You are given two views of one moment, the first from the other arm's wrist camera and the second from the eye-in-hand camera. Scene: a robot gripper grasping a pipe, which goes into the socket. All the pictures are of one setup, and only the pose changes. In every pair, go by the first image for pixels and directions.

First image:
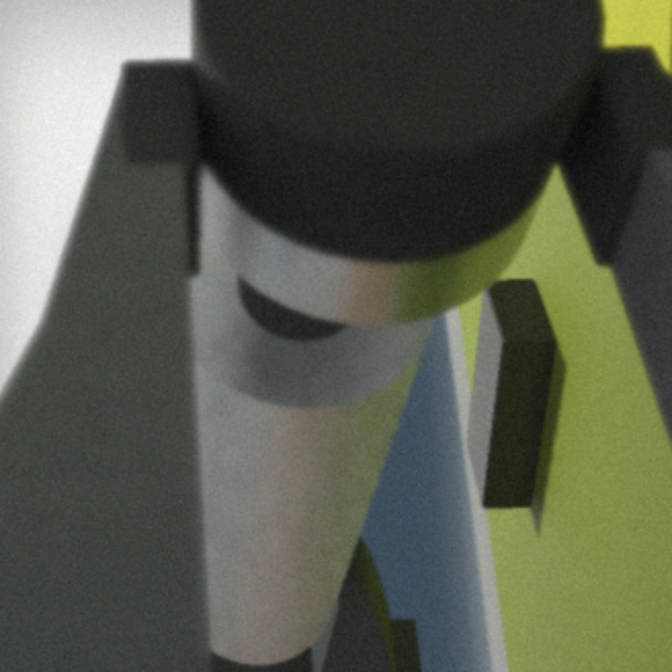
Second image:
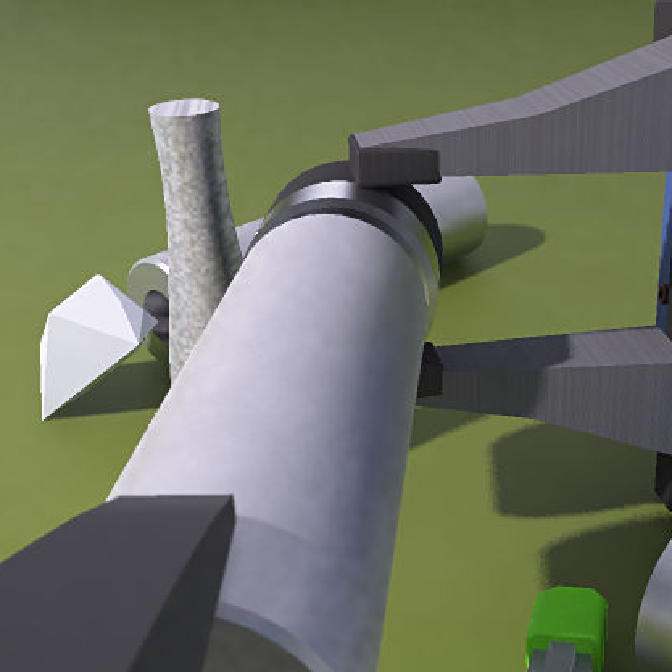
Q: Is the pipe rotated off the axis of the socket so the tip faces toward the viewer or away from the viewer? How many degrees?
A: 0°
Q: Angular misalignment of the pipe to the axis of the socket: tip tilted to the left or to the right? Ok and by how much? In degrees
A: 0°
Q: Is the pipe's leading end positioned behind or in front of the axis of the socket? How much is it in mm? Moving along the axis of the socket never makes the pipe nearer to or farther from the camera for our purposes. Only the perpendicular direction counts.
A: in front, 2.6 mm
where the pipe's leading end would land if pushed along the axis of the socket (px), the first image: [315, 186]
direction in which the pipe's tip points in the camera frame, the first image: [-0.03, -0.58, -0.81]
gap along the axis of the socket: 22.0 mm

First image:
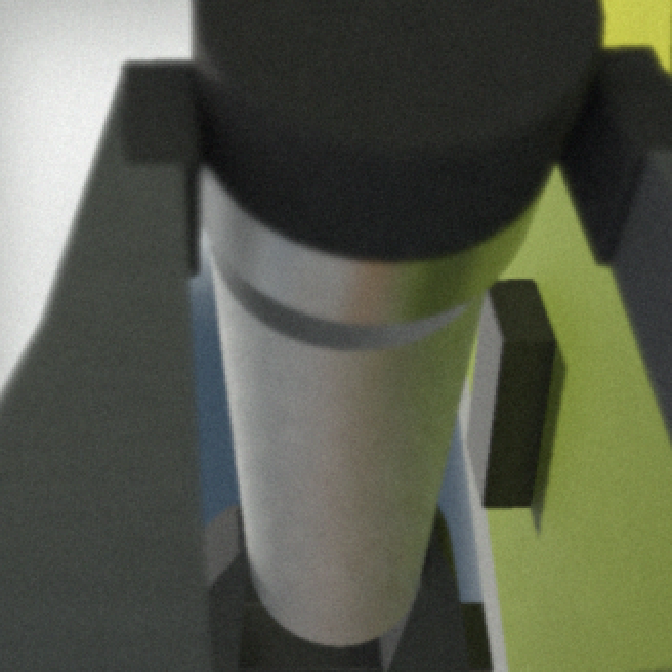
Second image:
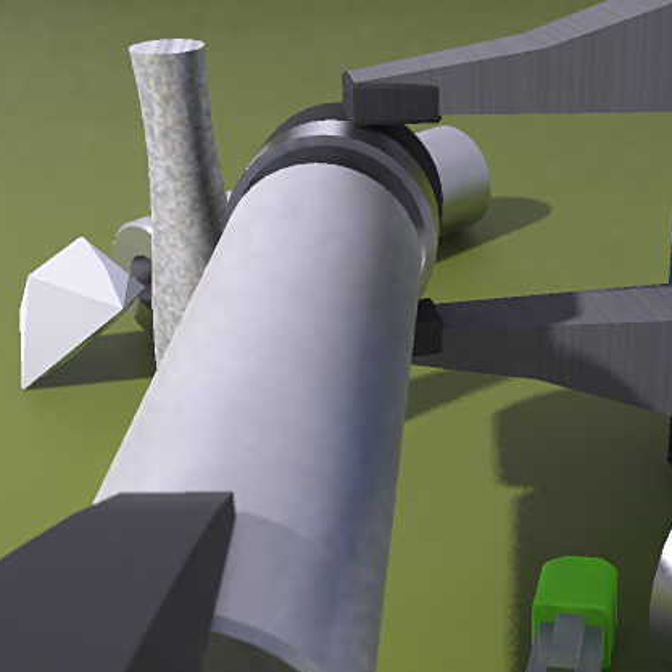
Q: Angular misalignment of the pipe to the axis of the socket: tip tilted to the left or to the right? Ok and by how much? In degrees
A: left, 5°
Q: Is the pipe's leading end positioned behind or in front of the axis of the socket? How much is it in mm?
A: 0.0 mm
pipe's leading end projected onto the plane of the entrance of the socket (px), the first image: [359, 175]
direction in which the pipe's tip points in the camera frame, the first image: [-0.11, -0.58, -0.81]
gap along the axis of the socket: 10.2 mm

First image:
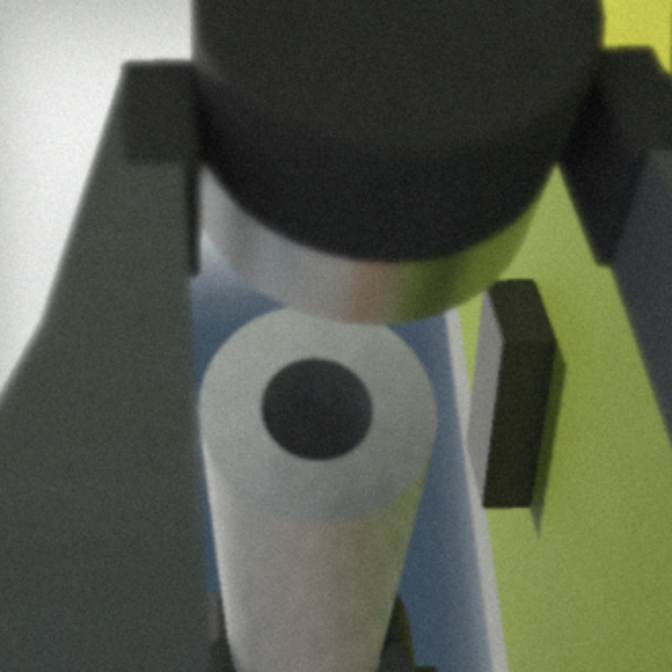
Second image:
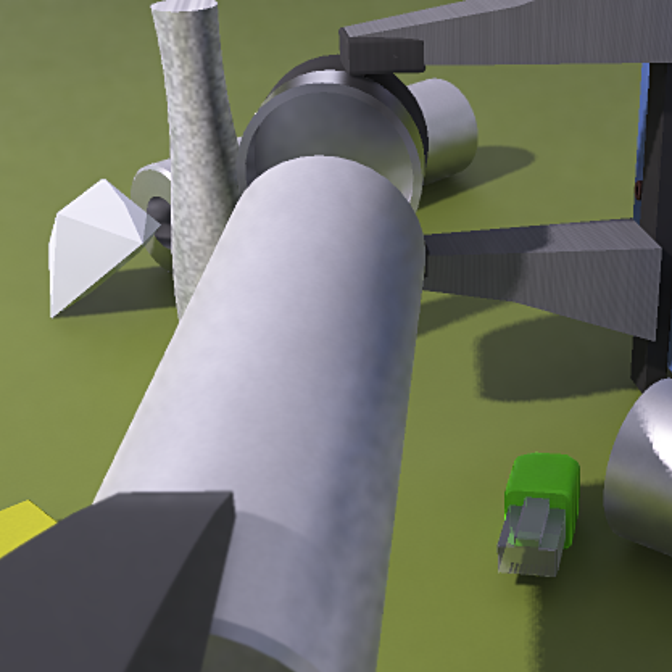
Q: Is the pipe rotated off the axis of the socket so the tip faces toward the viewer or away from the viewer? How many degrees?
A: toward, 1°
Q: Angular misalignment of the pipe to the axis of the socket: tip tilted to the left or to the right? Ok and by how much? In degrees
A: left, 3°
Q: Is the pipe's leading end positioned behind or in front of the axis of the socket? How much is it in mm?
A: in front, 5.5 mm
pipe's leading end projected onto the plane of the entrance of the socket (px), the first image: [355, 215]
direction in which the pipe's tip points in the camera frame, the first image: [-0.09, -0.58, -0.81]
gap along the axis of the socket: 50.5 mm

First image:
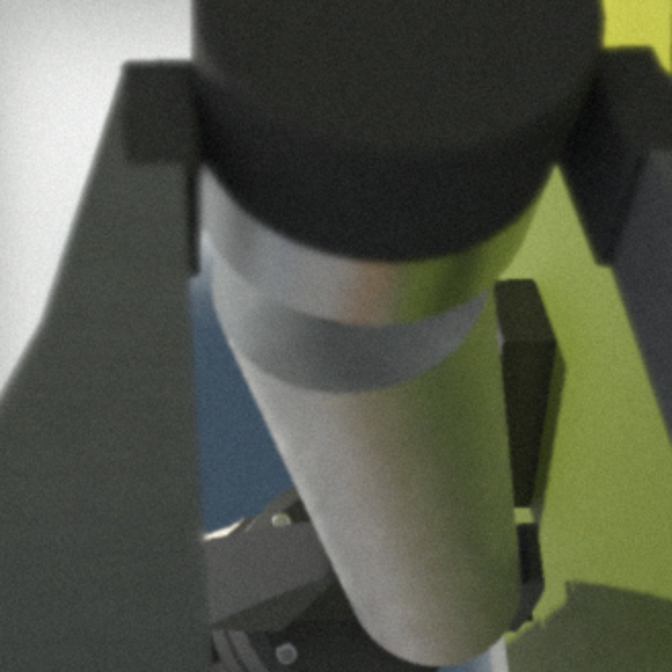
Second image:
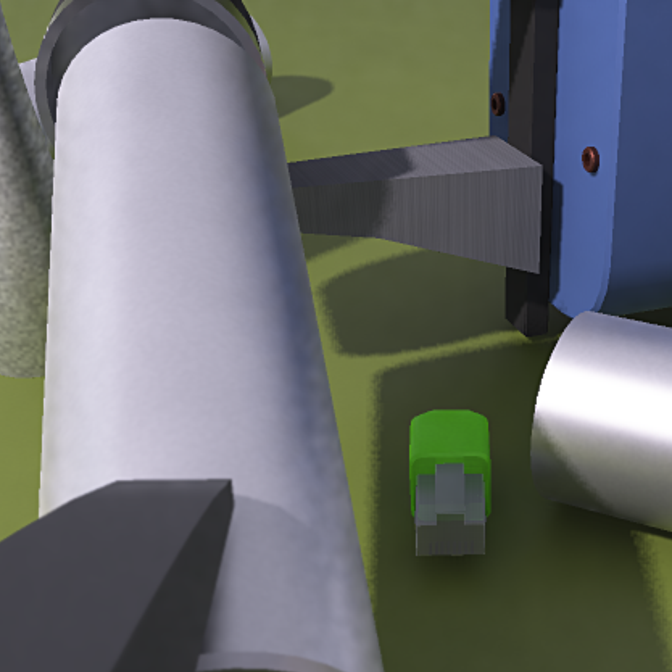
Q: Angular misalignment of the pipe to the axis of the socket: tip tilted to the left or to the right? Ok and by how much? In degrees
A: left, 14°
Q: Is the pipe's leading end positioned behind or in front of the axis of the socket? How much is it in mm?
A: in front, 2.5 mm
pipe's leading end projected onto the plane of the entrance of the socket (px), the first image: [361, 194]
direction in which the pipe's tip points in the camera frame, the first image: [-0.27, -0.57, -0.78]
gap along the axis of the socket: 15.5 mm
